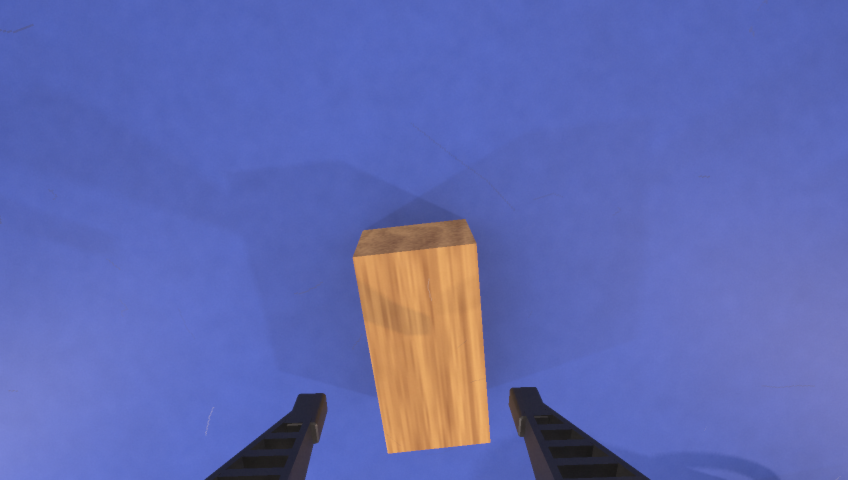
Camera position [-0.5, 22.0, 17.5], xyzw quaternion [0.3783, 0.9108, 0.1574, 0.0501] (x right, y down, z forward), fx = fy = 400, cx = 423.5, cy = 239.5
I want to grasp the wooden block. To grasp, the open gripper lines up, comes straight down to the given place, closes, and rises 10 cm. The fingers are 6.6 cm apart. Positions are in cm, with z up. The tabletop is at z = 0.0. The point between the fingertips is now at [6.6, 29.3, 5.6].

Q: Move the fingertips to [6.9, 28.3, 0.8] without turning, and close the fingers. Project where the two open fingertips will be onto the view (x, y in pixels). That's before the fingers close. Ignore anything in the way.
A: [325, 321] and [465, 318]

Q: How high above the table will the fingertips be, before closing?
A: 0.8 cm

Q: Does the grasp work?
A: No
